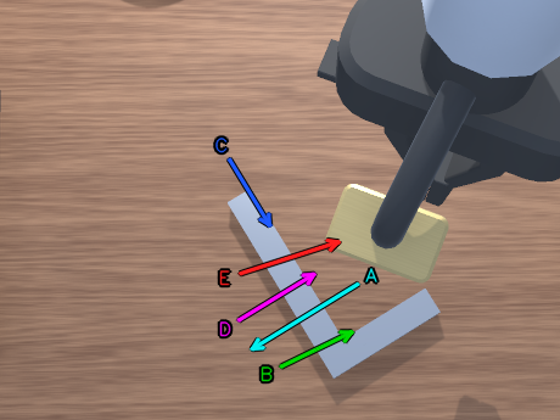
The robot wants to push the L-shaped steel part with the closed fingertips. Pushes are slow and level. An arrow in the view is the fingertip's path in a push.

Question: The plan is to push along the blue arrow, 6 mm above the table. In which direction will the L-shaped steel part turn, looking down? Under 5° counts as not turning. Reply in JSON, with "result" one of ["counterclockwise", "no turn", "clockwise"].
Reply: {"result": "no turn"}
